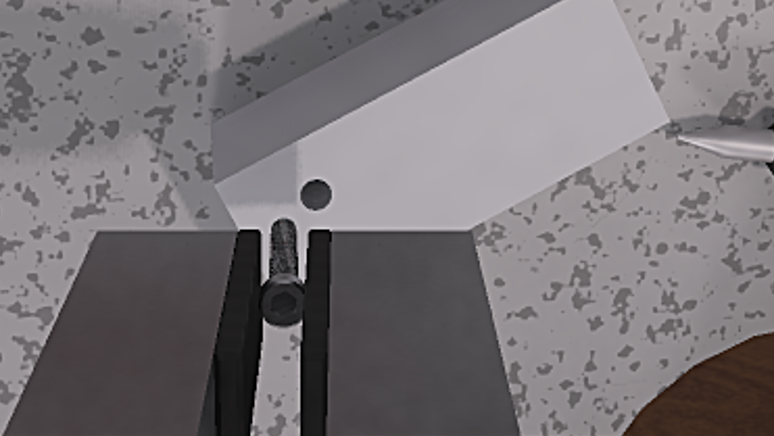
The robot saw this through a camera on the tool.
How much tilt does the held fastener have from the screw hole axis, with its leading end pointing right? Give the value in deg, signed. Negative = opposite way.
3
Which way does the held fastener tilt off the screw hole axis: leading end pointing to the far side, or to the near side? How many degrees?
Far side, 6°
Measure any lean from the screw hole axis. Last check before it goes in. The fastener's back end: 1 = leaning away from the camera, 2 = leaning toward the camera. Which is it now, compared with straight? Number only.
2
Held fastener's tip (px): (283,230)
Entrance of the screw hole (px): (316,195)
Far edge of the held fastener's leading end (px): (286,242)
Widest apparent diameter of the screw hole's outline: 32 px
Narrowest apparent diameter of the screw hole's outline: 30 px
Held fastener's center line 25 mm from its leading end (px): (283,302)
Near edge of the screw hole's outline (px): (312,180)
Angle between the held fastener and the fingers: 9°
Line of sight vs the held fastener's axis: 15°
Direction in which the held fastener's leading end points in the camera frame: [-0.05, -0.05, 1.00]
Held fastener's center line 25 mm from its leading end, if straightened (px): (303,327)
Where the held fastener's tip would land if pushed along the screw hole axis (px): (277,196)
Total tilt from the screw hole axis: 7°
